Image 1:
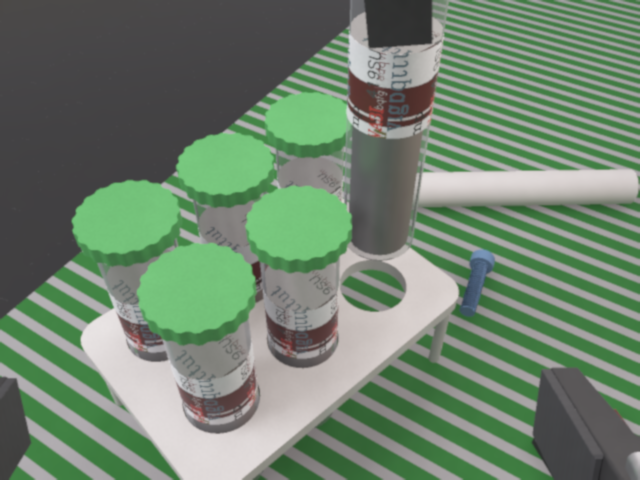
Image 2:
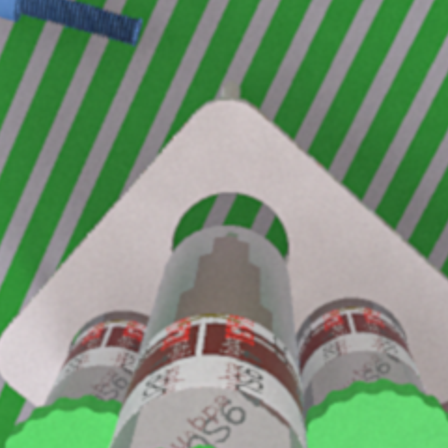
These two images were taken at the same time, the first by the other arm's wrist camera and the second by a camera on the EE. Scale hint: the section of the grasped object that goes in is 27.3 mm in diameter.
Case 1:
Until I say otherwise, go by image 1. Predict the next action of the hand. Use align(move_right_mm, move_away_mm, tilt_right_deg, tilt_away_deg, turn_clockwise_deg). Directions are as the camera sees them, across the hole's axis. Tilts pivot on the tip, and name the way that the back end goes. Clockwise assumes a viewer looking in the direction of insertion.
align(0.1, -0.1, 0, 0, 0)
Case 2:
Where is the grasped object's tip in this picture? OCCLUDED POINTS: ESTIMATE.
(377, 236)
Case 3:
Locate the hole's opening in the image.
(373, 284)
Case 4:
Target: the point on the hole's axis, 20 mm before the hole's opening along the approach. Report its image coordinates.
(376, 253)
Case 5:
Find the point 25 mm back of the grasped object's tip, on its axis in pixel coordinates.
(381, 188)
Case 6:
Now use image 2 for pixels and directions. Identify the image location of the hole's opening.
(230, 249)
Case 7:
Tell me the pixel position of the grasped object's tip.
(226, 286)
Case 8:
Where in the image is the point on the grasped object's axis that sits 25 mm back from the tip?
(222, 325)
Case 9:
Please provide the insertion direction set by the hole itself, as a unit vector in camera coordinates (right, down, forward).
[-0.01, -0.25, 0.97]
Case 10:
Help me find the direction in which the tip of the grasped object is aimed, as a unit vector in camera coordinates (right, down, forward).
[-0.01, -0.25, 0.97]
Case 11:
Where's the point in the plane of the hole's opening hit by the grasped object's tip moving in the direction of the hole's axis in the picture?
(229, 250)
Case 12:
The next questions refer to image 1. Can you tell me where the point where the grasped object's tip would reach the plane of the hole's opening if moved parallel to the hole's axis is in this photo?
(372, 284)
